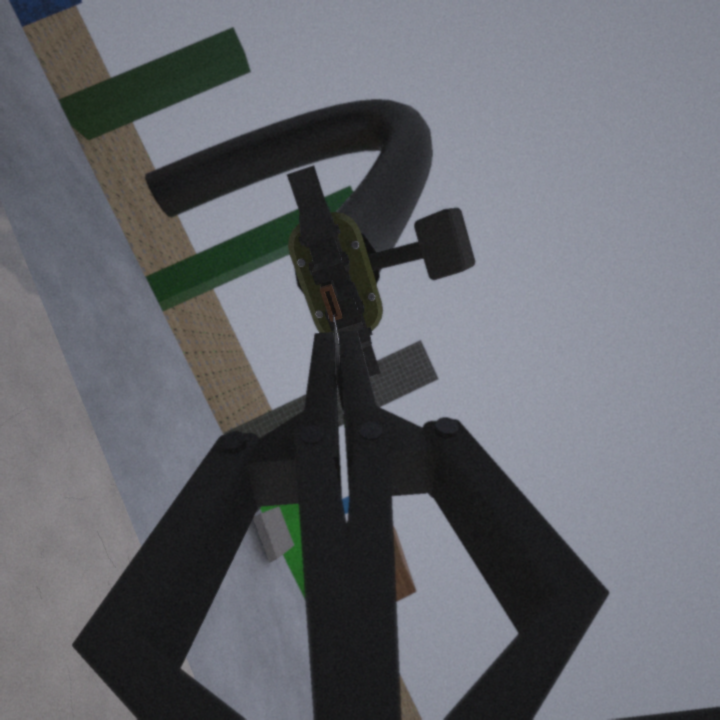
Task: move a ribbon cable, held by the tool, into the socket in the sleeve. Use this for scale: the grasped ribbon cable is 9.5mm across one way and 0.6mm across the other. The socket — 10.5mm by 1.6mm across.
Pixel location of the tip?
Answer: (335, 327)
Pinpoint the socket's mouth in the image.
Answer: (331, 303)
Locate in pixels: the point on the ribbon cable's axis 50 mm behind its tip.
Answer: (338, 380)
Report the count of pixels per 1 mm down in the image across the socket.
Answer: 2.5
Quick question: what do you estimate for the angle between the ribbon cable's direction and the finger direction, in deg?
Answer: 15 degrees
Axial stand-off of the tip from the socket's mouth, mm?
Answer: Hard to tell from nearly end-on: about 13 to 31 mm. A look from the side would help.
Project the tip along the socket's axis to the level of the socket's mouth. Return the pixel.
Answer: (335, 316)
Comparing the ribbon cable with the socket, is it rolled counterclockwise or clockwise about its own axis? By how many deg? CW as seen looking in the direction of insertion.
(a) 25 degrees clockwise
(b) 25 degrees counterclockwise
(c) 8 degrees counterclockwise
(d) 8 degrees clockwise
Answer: d
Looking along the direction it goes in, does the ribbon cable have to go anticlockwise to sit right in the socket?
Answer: Yes
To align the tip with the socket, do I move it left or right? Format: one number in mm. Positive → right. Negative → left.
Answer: -1.5
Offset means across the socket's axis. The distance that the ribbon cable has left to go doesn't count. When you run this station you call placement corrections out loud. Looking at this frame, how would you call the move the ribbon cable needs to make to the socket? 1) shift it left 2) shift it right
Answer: 1
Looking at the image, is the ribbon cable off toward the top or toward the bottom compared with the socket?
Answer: It's off toward the bottom of the image.
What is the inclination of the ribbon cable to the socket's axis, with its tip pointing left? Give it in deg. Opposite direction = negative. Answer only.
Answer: 0
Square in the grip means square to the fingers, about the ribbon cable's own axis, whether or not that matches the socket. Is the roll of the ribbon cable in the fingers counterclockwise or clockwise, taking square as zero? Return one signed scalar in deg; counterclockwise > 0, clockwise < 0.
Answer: 7
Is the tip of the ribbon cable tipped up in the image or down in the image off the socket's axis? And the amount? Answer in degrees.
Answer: up, 2 degrees
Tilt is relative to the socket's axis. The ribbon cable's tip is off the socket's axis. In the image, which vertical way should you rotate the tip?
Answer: Down
